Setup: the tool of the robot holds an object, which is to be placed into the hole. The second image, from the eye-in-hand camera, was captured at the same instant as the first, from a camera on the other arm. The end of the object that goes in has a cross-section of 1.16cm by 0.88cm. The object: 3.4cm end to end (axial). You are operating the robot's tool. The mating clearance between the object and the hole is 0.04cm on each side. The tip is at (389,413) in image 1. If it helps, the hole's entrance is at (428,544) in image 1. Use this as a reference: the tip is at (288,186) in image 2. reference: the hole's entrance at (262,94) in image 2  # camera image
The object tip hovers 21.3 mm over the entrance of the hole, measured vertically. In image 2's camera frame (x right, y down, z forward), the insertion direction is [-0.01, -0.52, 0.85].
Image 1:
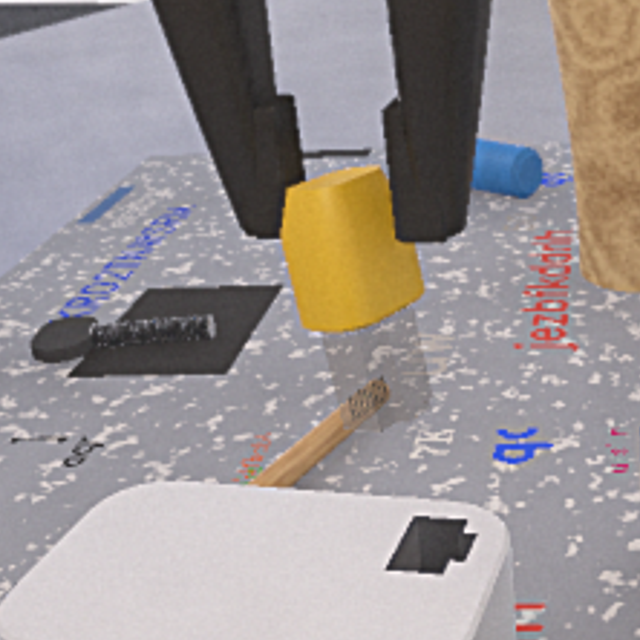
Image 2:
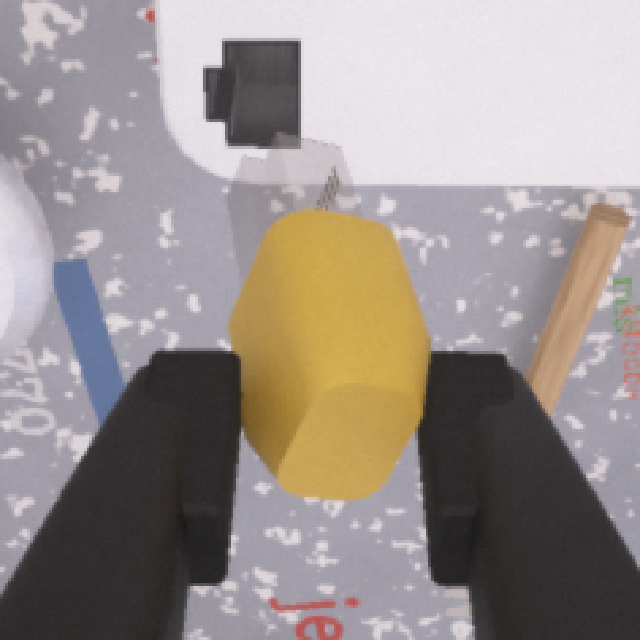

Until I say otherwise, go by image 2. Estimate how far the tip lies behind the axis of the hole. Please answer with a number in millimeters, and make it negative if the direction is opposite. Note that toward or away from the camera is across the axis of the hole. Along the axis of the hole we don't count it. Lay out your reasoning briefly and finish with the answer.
Image 2: tip at (288,186), hole at (262,94)
Image 1: tip at (389,413), hole at (428,544)
Let g be the gap along the axis, d the offset away from image 2's camera, and s the offset to the right in image 2
s ≈ 3.4 mm
In image 2 it looks 8.5 mm out along the axis: 0.45 g + 0.89 d - 0.02 s = 8.5
In image 1 it looks 17.9 mm out along the axis: 0.83 g + 0.5 d + 0.23 s = 17.9
Solving: g = 21.3 mm, d = -1.2 mm
Answer: -1.2
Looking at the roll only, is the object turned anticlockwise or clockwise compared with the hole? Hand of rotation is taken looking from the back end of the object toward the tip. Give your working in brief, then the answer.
Across its tip, its midline runs from (245,176) to (329,195)
Matched to the hole, that would run from (242,189) to (332,182)
So it's rolled about 20° clockwise
Answer: Clockwise
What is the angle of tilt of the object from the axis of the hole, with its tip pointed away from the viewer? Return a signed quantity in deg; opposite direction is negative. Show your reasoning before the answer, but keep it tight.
Tip at (288,186)
30 mm back along its center line: (341,409)
If it were straight, that would be at (276,389)
The difference has a component of 20.3 px away from the viewer
At about 9.99 px/mm, that's 20.3 / 9.99 = 2.0 mm
Its back end leans asin(2.0 / 30) = 4° that way, so its tip points toward the viewer
Answer: -4
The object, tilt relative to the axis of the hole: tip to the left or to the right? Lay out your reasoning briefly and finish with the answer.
Tip at (288,186)
30 mm back along its center line: (341,409)
If it were straight, that would be at (276,389)
The difference has a component of 66.6 px to the right
At about 13.05 px/mm, that's 66.6 / 13.05 = 5.1 mm
Its back end leans asin(5.1 / 30) = 10° that way, so its tip points to the left
Answer: Left
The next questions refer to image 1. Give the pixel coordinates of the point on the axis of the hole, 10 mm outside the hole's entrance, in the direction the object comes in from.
(422,483)
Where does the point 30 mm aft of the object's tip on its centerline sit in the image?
(340,205)
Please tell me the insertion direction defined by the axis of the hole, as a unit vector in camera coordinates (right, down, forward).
[0.05, 0.94, 0.33]
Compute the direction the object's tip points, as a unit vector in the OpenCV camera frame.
[0.19, 0.96, 0.22]
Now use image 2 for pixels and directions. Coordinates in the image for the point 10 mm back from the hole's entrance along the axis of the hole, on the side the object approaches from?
(257,137)
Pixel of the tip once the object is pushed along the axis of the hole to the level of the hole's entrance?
(293,88)
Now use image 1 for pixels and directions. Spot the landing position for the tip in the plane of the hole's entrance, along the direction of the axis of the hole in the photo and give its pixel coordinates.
(403,545)
